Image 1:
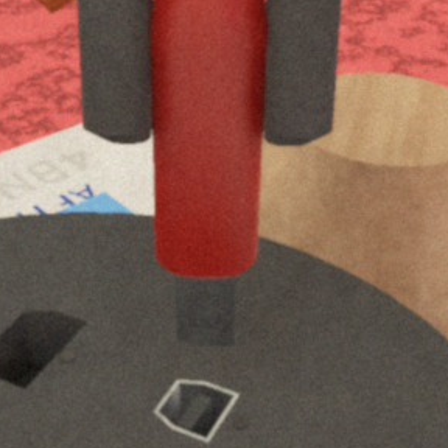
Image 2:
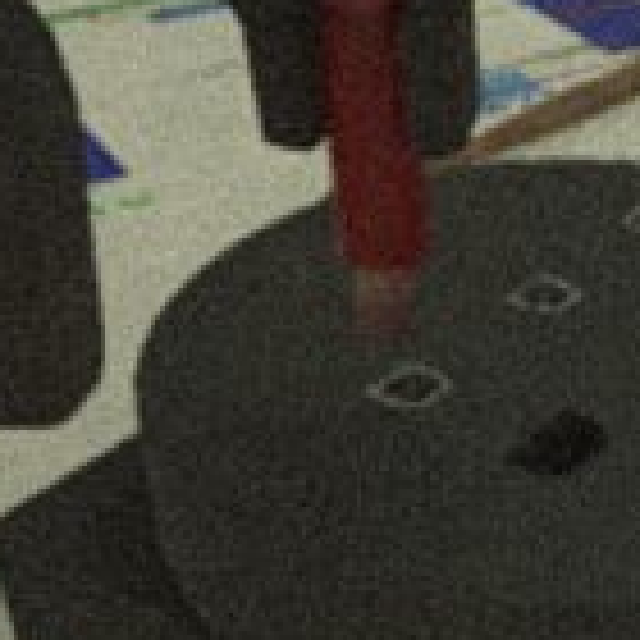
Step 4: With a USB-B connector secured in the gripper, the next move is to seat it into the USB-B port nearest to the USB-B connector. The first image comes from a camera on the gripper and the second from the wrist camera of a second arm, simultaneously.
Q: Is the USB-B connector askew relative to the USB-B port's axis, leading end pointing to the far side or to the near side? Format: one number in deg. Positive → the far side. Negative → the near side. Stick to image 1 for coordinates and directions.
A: 0
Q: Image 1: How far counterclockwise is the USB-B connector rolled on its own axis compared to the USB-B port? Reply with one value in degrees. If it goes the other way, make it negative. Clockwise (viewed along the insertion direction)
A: 26
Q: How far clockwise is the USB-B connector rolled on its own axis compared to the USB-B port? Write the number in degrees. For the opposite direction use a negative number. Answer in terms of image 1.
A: -26
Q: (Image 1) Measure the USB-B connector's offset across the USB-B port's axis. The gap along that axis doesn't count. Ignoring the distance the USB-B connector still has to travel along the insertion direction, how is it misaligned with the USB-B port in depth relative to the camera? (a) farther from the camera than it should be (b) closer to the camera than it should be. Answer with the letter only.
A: a
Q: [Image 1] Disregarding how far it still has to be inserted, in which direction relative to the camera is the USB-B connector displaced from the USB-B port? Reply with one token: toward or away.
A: away
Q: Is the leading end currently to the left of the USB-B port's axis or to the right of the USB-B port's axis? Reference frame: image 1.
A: right
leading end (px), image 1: (205,326)
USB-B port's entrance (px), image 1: (194,406)
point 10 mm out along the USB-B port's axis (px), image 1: (194,350)
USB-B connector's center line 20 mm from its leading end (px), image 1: (206,197)
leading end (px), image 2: (393,327)
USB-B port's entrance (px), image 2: (413,386)
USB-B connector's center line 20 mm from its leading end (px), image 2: (381,199)
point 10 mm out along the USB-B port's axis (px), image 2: (408,328)
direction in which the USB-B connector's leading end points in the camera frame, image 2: [0.01, 0.81, 0.58]
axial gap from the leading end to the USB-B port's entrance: 12 mm
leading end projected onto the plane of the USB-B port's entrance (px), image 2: (400,396)
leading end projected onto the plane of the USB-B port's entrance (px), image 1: (204,392)
